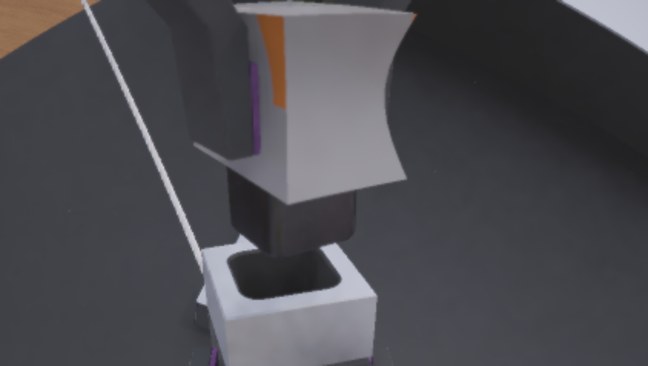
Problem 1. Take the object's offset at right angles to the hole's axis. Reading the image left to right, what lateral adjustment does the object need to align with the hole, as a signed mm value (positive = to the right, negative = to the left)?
-2.1 mm
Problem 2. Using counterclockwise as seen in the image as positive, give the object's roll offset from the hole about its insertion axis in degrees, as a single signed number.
14
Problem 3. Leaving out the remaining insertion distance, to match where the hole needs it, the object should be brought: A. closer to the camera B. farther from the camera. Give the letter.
B
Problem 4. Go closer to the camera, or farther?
Farther.
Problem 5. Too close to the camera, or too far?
Too close.
